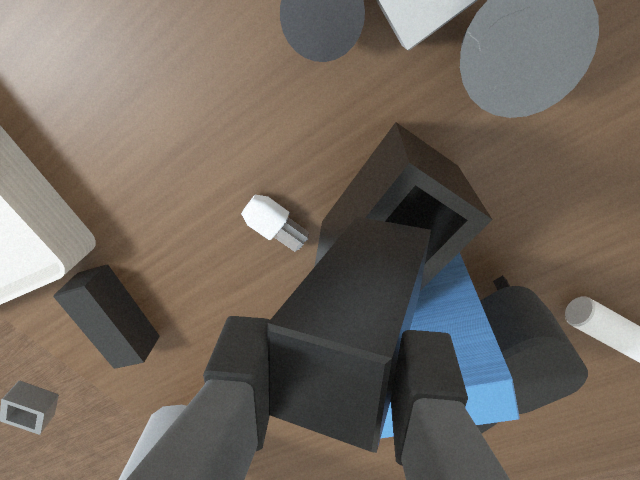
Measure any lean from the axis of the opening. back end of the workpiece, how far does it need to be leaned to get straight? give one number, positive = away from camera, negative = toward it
+11°
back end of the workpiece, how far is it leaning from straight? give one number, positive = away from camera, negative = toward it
-11°
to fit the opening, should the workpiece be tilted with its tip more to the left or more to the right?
left
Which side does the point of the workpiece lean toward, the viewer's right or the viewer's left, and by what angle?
The viewer's right, 13°
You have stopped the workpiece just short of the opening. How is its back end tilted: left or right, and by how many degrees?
Left, 13°
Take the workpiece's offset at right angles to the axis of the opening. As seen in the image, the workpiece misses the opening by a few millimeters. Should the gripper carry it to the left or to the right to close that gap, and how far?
To the right, 12 mm
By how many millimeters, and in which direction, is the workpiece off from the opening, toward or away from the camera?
5 mm toward the camera
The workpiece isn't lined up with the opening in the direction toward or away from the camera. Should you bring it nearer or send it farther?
Farther
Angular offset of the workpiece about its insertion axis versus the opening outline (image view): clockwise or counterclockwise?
counterclockwise
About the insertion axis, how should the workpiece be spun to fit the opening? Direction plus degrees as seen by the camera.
CW 31°
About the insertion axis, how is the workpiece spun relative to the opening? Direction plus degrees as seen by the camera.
CCW 31°
